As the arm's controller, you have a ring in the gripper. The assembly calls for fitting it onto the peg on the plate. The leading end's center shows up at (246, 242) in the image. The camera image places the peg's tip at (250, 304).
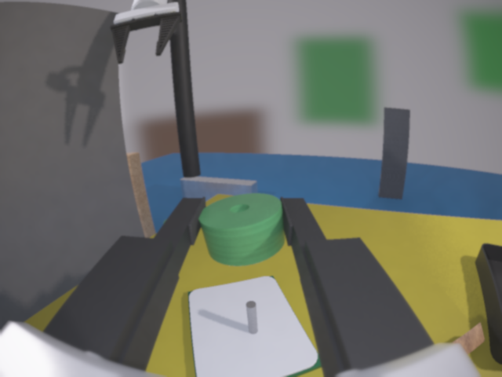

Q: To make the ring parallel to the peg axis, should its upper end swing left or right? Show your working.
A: Leading end at (246, 242)
20 mm back along its center line: (239, 209)
If it were straight, that would be at (243, 209)
The difference has a component of 4.0 px left
At about 1.97 px/mm, that's 4.0 / 1.97 = 2.0 mm
Its upper end leans asin(2.0 / 20) = 6° that way, so its leading end points right
Answer: Right
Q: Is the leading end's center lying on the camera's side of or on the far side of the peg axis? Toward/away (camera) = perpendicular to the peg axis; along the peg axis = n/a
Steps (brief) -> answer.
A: Leading end at (246, 242), peg at (250, 304)
Gap along the axis ≈ 46.8 mm
Pushed straight on, it lands at (251, 301)
Its miss has a component of 3.3 px away from the camera
Scale that way ≈ 1.09 px/mm
Offset = 3.3 / 1.09 = 3.0 mm
Answer: Far side
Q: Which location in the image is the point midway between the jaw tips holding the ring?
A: (242, 205)
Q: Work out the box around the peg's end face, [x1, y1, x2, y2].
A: [245, 300, 256, 308]
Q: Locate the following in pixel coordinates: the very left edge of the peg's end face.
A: (245, 304)
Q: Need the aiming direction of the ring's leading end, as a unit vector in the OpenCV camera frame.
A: [0.16, 0.94, 0.30]
